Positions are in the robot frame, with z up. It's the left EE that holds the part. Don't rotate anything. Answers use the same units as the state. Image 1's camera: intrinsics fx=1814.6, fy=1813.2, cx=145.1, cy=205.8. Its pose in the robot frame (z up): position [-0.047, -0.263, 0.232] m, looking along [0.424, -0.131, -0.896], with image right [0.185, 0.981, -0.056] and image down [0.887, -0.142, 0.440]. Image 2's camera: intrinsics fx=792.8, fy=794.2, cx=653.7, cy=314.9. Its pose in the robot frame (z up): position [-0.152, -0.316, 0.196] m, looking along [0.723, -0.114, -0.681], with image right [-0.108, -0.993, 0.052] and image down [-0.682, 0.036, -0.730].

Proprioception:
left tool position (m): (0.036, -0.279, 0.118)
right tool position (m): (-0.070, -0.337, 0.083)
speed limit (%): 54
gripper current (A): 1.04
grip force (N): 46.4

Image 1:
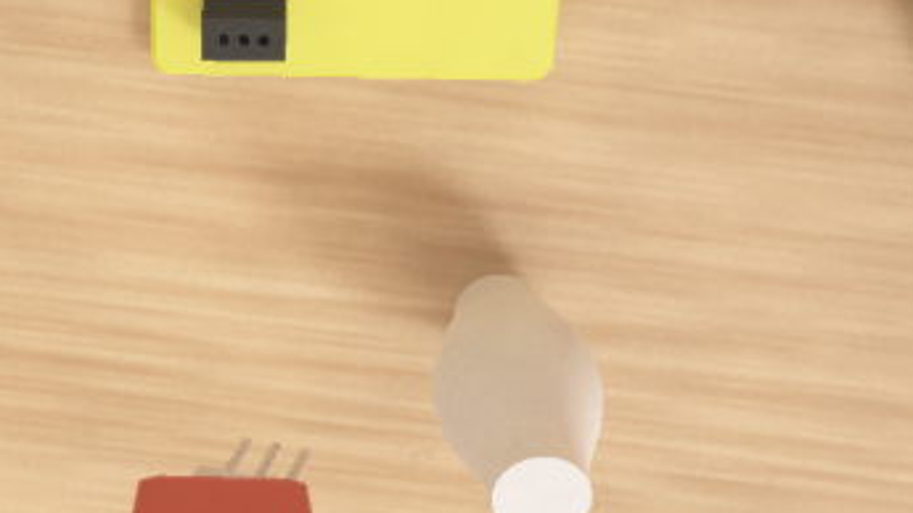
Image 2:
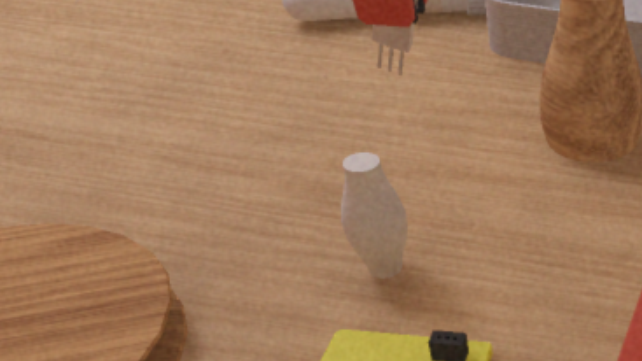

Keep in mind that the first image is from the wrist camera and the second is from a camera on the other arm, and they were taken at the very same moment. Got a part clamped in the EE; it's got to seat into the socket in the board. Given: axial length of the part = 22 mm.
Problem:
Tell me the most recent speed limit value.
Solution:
54%

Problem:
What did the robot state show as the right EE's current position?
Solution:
(-0.070, -0.337, 0.083)

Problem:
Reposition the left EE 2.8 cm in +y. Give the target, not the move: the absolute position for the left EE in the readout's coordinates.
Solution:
(0.036, -0.251, 0.118)

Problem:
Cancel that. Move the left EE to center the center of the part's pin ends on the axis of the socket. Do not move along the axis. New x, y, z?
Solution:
(0.034, -0.282, 0.118)
